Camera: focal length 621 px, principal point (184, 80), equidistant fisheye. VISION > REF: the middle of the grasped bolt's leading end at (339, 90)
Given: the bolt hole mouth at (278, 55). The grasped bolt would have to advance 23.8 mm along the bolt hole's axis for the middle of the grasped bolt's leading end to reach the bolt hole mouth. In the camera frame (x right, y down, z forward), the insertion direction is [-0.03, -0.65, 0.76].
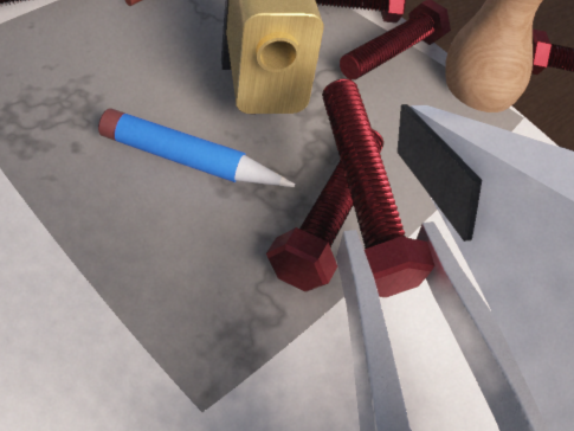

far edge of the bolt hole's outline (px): (282, 68)
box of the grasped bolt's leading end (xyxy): [322, 78, 355, 101]
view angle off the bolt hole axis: 39 degrees
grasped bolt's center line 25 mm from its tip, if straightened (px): (352, 132)
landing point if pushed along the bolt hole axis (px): (328, 55)
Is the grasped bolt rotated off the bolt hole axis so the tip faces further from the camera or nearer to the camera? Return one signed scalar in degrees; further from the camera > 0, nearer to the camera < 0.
-8
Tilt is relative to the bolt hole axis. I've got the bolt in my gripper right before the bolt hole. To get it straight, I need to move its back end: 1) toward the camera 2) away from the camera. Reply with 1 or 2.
1
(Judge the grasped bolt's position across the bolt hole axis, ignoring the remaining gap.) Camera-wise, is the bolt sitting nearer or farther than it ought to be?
farther
